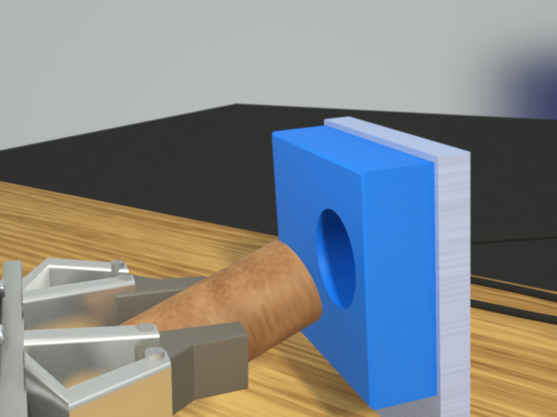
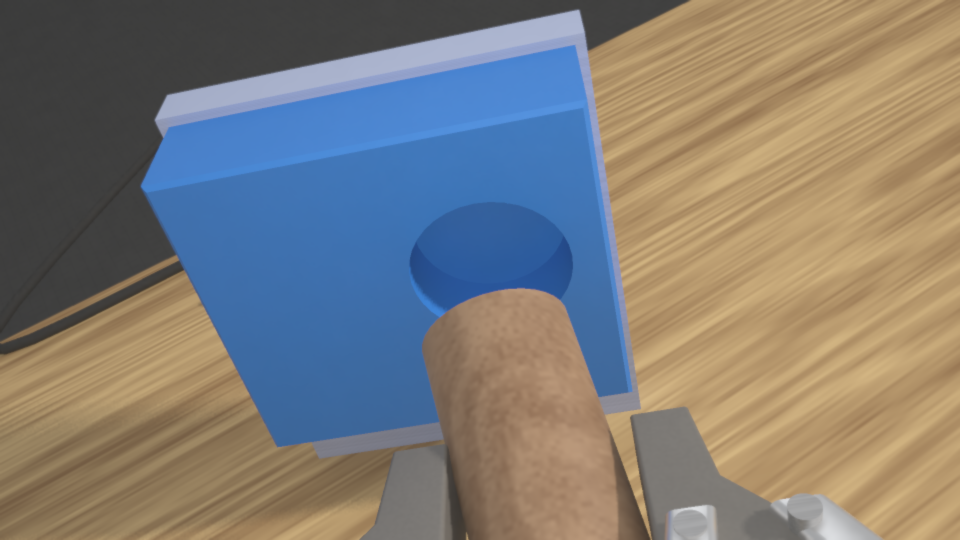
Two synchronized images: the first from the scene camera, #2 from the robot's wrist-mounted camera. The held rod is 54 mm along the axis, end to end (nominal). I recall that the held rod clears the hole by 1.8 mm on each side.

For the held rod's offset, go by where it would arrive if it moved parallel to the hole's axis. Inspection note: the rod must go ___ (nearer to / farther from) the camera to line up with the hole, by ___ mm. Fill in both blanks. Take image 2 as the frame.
Nearer to, 5 mm
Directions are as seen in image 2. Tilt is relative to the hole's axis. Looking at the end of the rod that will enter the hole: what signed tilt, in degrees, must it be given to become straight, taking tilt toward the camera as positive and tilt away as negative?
-14°
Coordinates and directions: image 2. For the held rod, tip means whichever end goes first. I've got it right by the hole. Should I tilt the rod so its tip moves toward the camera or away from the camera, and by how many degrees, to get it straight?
Tip away from the camera, 14°
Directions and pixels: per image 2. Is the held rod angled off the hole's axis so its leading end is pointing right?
No
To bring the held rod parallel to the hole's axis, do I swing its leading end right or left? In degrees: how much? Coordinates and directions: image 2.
Right, 12°
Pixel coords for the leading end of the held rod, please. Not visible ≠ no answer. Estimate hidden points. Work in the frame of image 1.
(295, 280)
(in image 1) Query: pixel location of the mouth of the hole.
(334, 258)
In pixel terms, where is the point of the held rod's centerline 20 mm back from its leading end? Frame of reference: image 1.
(238, 313)
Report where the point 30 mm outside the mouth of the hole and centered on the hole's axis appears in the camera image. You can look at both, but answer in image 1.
(239, 275)
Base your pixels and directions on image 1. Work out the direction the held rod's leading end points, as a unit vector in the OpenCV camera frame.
[0.82, -0.43, 0.36]
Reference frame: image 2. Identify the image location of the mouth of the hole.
(491, 269)
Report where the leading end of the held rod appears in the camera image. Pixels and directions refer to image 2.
(495, 335)
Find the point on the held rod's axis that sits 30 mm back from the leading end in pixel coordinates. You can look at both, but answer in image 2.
(541, 486)
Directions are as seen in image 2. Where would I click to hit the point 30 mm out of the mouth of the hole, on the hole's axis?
(495, 384)
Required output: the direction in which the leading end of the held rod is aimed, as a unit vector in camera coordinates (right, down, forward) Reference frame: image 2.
[-0.23, -0.77, 0.59]
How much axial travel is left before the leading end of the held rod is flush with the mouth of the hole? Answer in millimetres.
13 mm
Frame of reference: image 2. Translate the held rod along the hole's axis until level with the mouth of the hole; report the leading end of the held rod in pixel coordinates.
(493, 289)
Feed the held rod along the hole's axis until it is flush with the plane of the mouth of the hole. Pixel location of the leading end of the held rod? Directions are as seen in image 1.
(334, 273)
